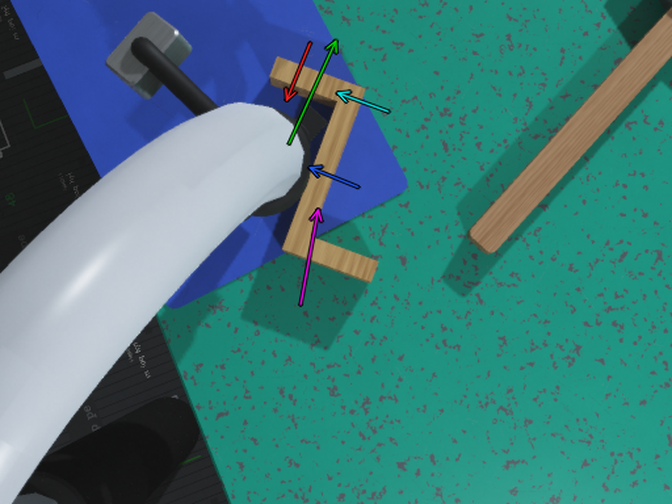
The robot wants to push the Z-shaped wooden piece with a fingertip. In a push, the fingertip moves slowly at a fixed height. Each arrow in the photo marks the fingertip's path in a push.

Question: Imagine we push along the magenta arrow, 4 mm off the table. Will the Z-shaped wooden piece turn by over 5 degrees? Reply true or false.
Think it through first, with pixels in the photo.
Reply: The push goes from (300, 304) to (318, 210).
In the photo, it goes mostly up.
The center of mass is at (323, 171).
The push's line passes through the center of mass.
Pushing up, through the center of mass, slides it with almost no turn.
Answer: false
